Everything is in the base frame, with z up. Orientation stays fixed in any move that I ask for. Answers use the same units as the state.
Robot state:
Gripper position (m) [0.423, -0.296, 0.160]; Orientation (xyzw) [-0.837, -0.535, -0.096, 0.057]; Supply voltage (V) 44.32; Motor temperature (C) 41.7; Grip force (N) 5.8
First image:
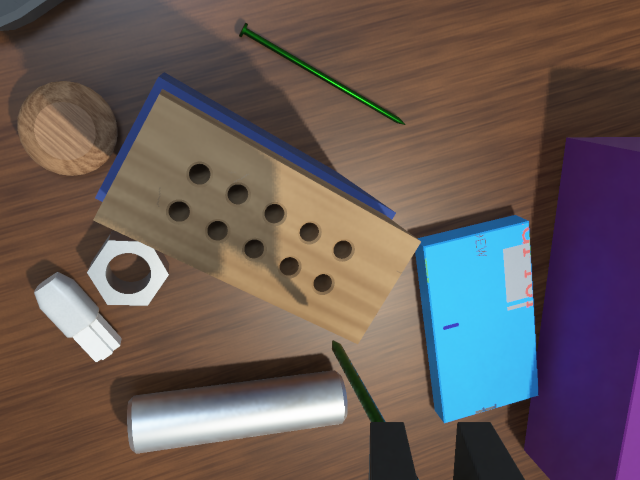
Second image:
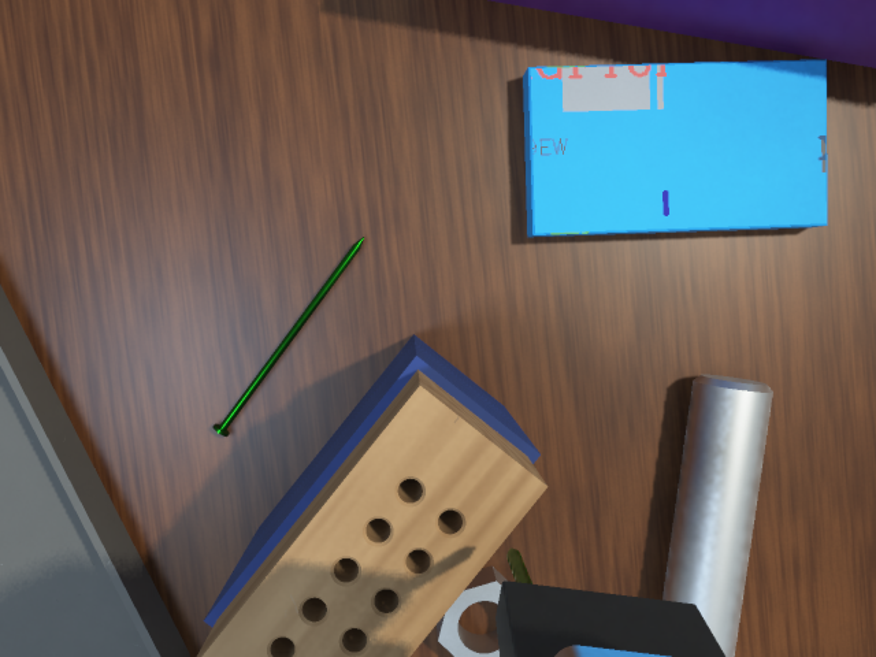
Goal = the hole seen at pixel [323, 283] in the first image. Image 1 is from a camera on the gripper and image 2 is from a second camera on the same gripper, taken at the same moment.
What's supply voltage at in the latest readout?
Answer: 44.32 V
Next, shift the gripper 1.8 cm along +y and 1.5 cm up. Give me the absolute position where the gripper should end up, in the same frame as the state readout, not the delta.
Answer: [0.423, -0.278, 0.175]
